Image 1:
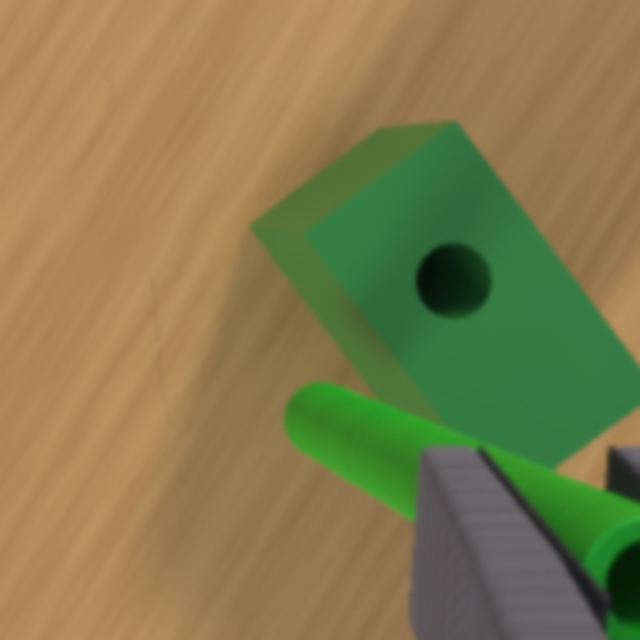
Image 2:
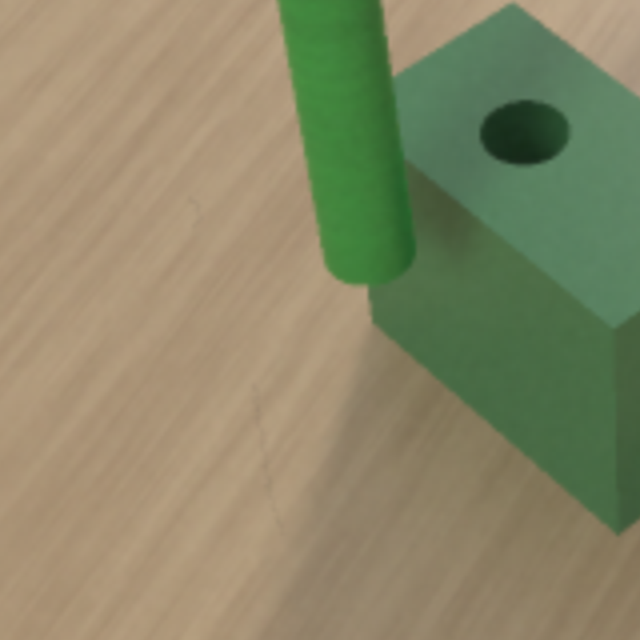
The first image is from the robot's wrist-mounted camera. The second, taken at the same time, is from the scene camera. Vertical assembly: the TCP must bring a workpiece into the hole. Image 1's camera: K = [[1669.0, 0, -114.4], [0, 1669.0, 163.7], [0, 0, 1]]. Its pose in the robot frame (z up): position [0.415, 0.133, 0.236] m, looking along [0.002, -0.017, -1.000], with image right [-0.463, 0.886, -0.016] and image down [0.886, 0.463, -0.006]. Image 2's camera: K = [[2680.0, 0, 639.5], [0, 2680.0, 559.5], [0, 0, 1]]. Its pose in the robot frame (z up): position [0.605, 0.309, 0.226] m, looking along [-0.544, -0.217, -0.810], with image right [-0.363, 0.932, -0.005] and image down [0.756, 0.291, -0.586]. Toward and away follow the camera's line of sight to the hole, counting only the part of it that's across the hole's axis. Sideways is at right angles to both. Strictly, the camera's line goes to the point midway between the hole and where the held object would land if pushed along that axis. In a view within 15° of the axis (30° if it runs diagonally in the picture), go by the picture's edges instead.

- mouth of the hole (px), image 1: (453, 281)
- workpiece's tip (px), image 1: (321, 419)
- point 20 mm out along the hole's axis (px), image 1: (502, 290)
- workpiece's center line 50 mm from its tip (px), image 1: (418, 468)
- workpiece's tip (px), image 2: (369, 252)
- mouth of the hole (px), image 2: (525, 132)
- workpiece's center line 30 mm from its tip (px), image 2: (338, 57)
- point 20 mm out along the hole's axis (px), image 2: (518, 9)
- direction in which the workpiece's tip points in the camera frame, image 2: [0.03, 0.61, 0.79]
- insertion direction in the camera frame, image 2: [0.01, 0.59, 0.81]
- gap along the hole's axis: 2.5 mm
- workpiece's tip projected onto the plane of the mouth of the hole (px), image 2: (371, 267)
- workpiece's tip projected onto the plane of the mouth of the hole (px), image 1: (317, 417)
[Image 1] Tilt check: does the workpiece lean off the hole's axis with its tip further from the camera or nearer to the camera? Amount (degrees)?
further, 2°
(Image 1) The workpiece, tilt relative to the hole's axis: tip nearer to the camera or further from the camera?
further
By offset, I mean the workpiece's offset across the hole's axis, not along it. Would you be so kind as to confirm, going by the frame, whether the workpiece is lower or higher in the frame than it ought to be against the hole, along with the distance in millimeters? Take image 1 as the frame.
Lower, 25.5 mm
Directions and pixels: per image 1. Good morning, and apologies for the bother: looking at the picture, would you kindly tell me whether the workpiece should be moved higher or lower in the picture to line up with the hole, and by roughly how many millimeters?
Higher, by 25.5 mm
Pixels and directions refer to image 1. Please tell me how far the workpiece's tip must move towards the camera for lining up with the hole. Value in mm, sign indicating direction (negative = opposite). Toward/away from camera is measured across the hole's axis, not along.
-11.6
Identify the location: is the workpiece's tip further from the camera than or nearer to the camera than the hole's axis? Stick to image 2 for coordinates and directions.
nearer
